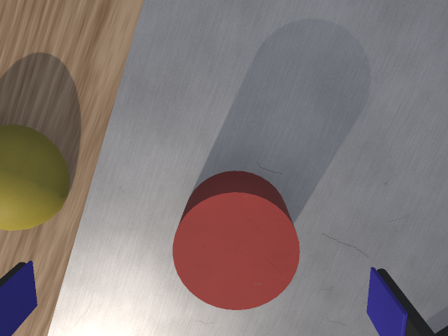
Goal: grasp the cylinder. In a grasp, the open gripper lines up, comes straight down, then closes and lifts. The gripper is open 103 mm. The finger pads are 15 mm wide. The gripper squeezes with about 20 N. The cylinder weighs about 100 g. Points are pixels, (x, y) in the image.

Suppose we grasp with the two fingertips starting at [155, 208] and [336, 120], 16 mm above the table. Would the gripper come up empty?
Yes.
